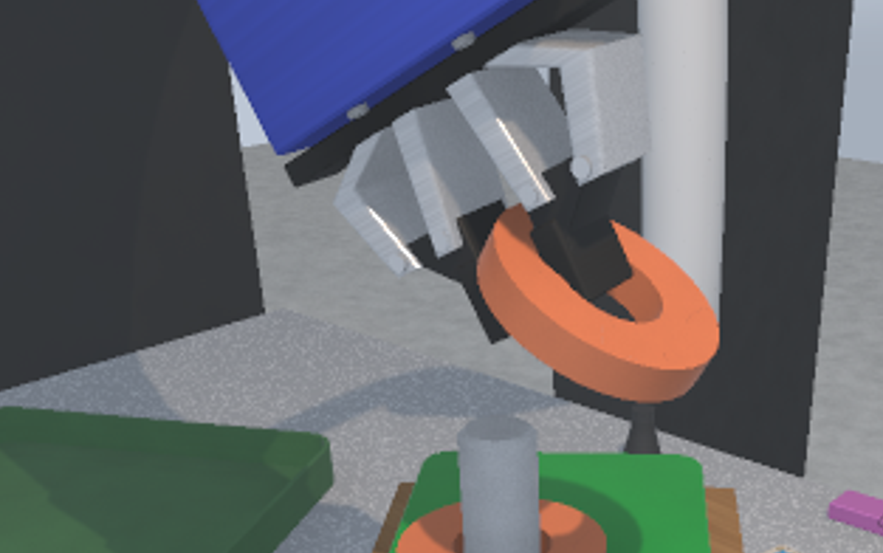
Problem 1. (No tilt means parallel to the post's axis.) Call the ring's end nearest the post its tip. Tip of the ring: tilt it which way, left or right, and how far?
26° to the right
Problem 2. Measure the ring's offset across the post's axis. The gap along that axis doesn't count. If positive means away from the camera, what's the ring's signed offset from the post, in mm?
-17 mm
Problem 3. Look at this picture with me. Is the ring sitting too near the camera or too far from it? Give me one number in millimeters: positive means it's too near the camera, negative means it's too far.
+17 mm
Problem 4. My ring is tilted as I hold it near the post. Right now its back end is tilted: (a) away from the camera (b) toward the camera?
b
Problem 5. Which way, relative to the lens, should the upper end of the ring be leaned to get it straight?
Away from the lens
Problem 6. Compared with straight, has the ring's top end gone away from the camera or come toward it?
Toward
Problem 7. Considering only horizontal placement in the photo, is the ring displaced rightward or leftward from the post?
It's displaced rightward.
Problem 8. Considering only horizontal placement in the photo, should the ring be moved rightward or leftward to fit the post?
It should be moved leftward.
